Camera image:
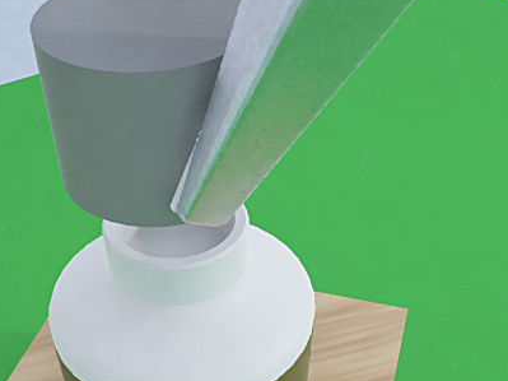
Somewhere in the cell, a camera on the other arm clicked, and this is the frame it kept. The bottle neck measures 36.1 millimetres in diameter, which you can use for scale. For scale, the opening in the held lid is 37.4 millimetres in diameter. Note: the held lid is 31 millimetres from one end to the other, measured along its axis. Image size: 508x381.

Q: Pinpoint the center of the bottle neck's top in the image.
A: (175, 218)
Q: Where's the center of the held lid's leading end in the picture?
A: (160, 167)
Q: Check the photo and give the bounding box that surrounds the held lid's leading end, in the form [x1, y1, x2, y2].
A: [62, 116, 257, 227]
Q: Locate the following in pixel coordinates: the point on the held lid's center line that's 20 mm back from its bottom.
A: (151, 75)
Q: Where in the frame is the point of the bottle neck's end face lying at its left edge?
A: (104, 224)
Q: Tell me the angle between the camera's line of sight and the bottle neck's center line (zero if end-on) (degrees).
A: 52.8°
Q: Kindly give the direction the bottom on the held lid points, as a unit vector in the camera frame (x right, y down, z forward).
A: [0.03, 0.66, 0.75]
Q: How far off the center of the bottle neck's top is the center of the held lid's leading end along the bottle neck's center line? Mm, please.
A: 23.8 mm
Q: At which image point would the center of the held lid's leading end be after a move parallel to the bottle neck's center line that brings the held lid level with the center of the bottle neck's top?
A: (168, 255)
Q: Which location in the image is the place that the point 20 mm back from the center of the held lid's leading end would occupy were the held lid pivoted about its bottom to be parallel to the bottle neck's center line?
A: (151, 75)
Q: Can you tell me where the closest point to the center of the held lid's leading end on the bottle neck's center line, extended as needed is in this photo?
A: (168, 131)
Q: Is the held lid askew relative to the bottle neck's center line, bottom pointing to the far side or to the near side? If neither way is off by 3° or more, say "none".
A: none
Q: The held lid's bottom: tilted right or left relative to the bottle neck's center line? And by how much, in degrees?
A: 0.0°
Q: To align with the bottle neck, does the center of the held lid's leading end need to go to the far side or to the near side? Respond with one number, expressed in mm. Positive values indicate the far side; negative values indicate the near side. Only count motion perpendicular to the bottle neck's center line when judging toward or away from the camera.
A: 13.5
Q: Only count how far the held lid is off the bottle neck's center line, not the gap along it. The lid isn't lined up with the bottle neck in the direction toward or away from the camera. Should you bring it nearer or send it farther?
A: Farther
